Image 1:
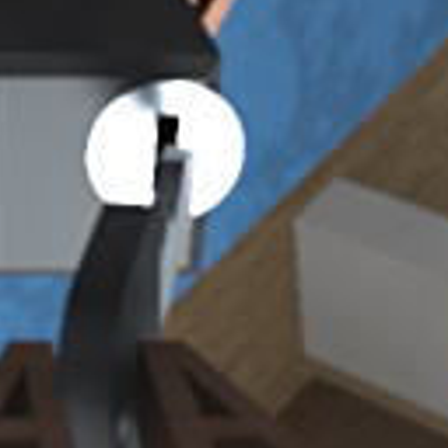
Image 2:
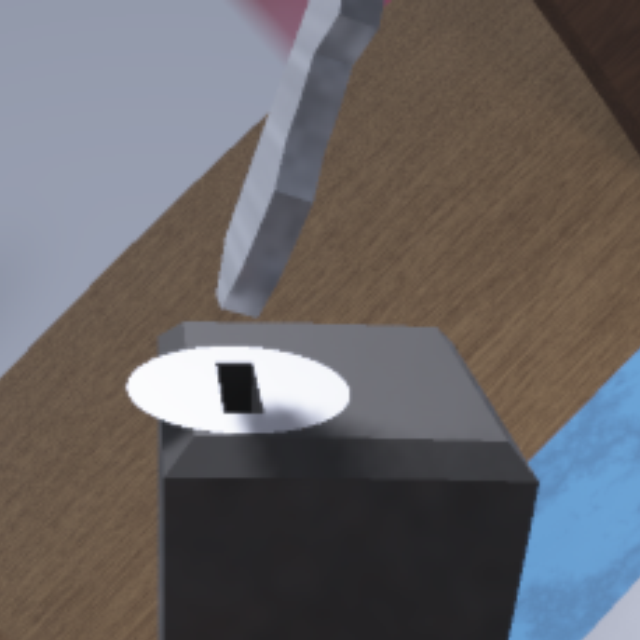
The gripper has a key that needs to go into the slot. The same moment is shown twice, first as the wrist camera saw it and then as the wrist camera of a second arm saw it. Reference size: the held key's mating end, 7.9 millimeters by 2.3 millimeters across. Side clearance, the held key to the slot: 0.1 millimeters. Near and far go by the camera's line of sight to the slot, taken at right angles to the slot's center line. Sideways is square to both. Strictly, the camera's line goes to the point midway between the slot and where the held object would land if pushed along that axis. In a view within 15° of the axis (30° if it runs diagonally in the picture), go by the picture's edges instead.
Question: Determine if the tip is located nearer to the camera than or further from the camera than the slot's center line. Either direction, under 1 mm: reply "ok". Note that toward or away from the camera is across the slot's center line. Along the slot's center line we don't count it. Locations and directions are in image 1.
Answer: nearer

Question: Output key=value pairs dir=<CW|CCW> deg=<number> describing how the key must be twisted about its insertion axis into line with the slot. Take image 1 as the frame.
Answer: dir=CW deg=4

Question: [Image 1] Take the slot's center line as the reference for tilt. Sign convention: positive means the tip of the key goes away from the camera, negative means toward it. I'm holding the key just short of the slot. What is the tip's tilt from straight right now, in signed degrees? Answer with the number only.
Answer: 7

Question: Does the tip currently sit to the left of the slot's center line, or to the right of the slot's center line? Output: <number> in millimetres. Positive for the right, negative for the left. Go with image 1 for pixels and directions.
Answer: 1.2

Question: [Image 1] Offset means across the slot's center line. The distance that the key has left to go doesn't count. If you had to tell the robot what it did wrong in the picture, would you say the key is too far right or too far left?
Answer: I'd say it's too far right.

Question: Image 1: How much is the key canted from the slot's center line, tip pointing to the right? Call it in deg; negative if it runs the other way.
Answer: 15

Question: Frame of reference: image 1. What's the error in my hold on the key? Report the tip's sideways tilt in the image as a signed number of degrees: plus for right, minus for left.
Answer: 15°
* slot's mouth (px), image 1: (165, 153)
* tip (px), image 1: (184, 161)
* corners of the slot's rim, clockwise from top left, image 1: (155, 111), (182, 112), (175, 193), (148, 193)
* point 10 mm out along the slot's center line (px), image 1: (184, 201)
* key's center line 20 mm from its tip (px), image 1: (151, 267)
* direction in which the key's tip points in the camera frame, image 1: [0.26, -0.50, 0.83]
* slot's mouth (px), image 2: (238, 387)
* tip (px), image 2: (236, 306)
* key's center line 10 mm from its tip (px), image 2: (293, 150)
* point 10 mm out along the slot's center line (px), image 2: (243, 234)
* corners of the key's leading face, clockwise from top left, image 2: (216, 294), (251, 304), (257, 318), (220, 308)
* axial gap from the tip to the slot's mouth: 6.1 mm
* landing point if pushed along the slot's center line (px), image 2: (233, 399)
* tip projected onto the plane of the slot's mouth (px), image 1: (172, 133)

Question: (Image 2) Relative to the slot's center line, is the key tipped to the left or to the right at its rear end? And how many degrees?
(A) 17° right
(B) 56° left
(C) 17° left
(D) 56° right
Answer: A

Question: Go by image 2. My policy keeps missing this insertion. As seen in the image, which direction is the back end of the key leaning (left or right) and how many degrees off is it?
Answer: Right, 17 degrees
